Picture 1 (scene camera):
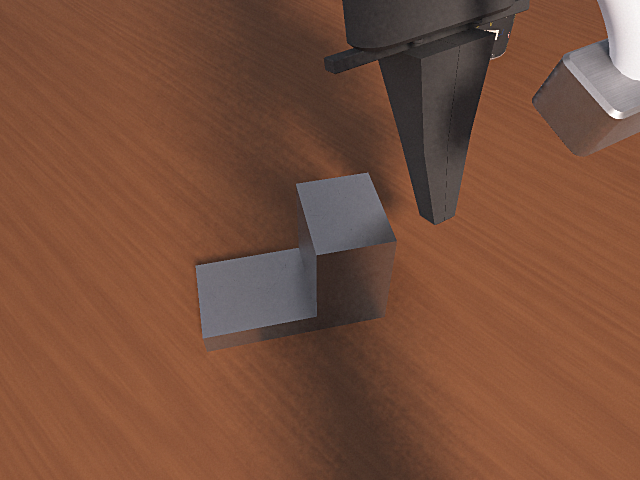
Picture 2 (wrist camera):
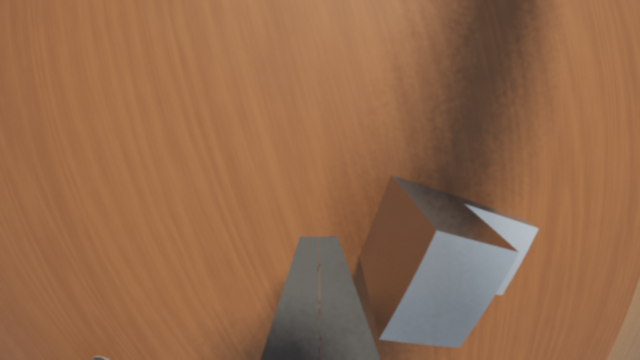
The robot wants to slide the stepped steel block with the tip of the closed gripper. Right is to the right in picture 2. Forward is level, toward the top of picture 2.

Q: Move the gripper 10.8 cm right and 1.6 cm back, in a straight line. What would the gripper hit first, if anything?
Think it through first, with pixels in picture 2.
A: Path of the gripper's tip: (318, 246) to (531, 262)
Height above the table: 5.4 cm to 5.4 cm
After 2.2 cm, a finger hits the stepped steel block at (401, 301).
Answer: The stepped steel block
